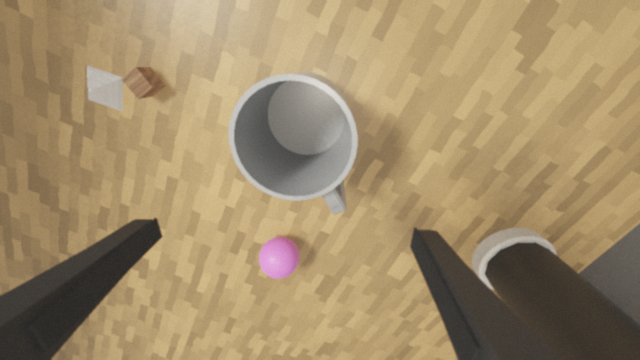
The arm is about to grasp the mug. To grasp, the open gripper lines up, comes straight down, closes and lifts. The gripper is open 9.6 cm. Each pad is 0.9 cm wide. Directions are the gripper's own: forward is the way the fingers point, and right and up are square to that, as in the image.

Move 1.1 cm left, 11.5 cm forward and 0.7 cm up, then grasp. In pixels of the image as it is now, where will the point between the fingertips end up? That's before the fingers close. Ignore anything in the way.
[294, 137]

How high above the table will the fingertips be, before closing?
7.2 cm

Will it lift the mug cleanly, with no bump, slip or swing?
Yes.
